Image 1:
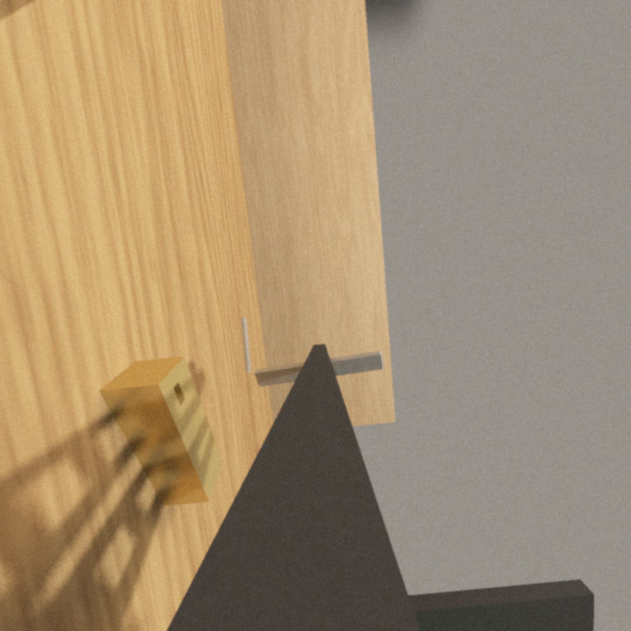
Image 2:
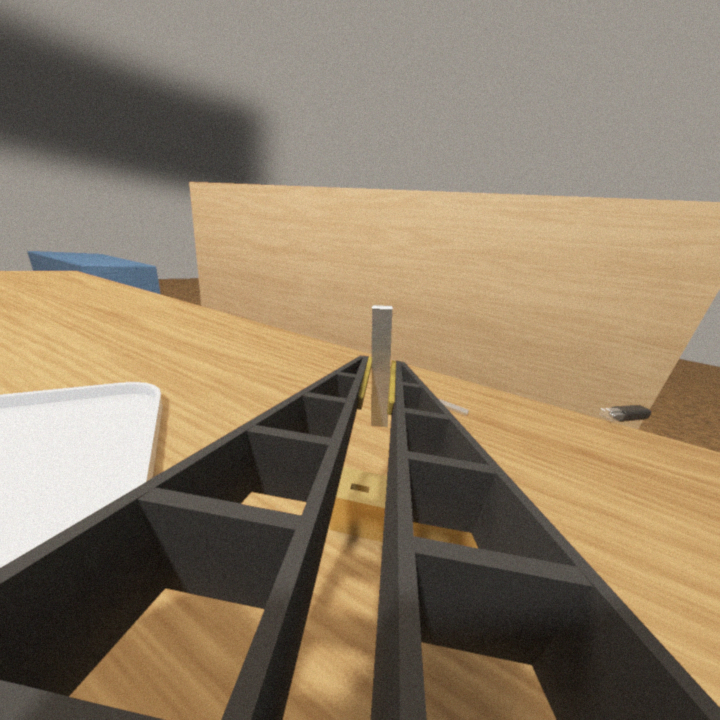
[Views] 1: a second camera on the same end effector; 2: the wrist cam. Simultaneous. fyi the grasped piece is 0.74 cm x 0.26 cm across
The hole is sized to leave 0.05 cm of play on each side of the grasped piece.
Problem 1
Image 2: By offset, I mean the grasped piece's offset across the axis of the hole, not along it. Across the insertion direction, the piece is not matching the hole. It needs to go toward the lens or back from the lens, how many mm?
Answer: Toward the lens, 10 mm.

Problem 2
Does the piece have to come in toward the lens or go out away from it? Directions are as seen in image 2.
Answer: in

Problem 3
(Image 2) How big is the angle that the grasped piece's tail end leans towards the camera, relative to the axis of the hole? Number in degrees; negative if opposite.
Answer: 4

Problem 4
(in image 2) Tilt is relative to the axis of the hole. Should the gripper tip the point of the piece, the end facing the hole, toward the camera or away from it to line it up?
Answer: Toward the camera

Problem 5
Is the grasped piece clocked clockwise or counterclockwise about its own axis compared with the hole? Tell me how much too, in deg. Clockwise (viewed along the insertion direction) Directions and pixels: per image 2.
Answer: 2 degrees counterclockwise

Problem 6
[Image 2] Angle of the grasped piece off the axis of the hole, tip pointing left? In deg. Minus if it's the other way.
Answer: -7
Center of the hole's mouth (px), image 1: [179, 393]
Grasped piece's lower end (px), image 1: [257, 378]
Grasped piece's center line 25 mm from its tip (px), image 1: [313, 370]
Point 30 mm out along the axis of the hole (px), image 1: [256, 386]
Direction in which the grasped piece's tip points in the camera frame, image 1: [-0.98, 0.17, 0.12]
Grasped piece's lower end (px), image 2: [379, 425]
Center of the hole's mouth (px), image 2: [359, 487]
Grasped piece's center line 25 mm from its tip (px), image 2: [380, 376]
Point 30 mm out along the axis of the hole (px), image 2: [368, 432]
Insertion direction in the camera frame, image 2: [-0.12, 0.92, 0.37]
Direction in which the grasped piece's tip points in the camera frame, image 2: [0.00, 0.90, 0.43]
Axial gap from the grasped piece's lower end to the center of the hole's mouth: 27 mm
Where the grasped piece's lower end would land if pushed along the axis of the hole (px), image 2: [371, 472]
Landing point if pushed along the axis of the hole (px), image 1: [194, 384]

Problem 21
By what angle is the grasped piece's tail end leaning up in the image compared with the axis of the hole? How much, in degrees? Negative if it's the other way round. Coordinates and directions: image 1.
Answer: 2

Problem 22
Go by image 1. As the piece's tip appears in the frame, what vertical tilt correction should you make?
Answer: Tip tilted up
